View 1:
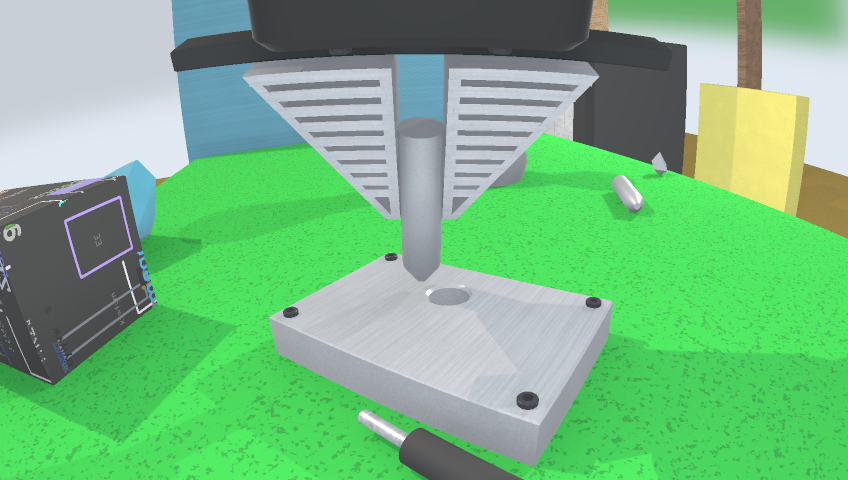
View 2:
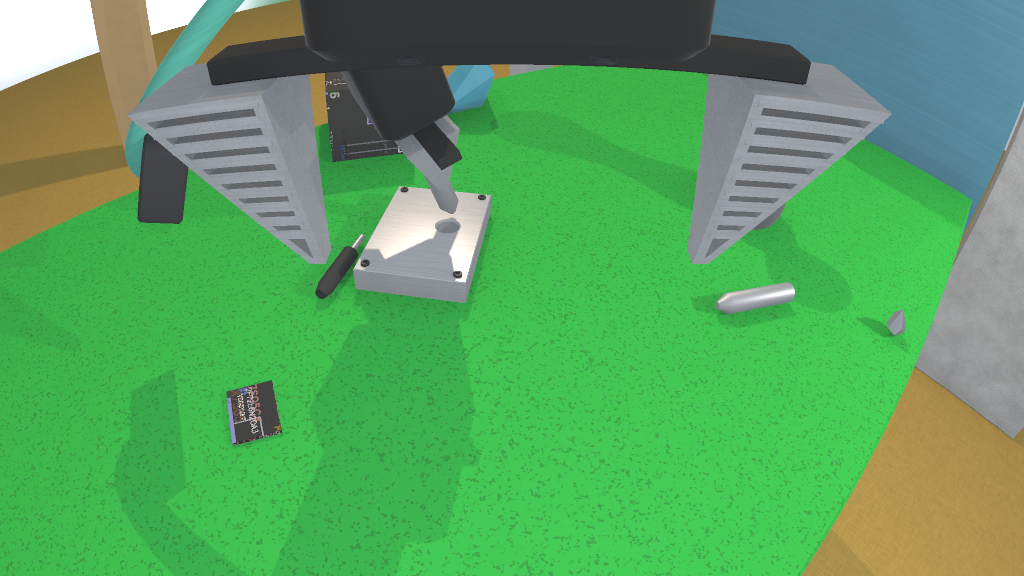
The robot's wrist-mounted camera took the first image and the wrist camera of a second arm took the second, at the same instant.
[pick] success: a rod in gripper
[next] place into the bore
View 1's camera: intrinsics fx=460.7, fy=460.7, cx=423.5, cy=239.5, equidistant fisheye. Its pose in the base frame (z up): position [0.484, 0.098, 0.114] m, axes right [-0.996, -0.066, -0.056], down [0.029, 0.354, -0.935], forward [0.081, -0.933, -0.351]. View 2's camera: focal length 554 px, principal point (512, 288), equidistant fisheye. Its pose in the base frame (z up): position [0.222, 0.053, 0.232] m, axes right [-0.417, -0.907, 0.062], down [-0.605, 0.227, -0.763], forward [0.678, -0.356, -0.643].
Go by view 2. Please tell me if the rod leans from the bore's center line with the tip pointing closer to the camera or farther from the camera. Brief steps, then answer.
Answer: Tip at (452, 211)
10 mm back along its center line: (447, 200)
If it were straight, that would be at (452, 197)
The difference has a component of 1.6 px closer to the camera
At about 0.84 px/mm, that's 1.6 / 0.84 = 1.9 mm
Its rear end leans asin(1.9 / 10) = 11° that way, so its tip points farther from the camera
=> farther
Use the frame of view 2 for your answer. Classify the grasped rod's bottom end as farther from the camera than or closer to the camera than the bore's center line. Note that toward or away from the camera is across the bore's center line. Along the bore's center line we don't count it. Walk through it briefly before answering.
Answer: View 2: tip at (452, 211), bore at (447, 226)
View 1: tip at (421, 277), bore at (448, 294)
Let g be the gap along the axis, d the offset away from view 2's camera, and s the offset to the right in view 2
s ≈ 3.0 mm
In view 2 it looks 9.1 mm out along the axis: 0.83 g + 0.56 d = 9.1
In view 1 it looks -9.2 mm across the axis (right is positive): -0.93 d + 0.36 s = -9.2
Solving: g = 3.5 mm, d = 11.1 mm
=> farther
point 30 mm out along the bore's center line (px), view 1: (445, 208)
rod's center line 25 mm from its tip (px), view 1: (421, 221)
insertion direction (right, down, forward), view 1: [0.06, 0.93, 0.35]
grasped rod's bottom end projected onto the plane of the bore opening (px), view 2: (452, 216)
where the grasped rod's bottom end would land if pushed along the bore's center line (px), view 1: (422, 286)
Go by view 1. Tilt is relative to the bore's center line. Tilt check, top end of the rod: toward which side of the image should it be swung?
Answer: Left
